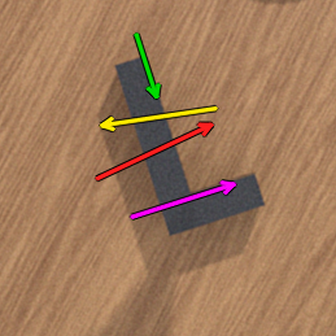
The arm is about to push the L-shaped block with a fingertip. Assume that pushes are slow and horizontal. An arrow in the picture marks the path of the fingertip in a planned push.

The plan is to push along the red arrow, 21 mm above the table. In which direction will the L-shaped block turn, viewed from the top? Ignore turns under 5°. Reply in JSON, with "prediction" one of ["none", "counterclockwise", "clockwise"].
{"prediction": "clockwise"}

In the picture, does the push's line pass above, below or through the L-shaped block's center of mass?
Above it

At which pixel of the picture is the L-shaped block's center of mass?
(177, 159)

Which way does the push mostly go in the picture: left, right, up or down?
right

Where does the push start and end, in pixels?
From (97, 178) to (211, 125)
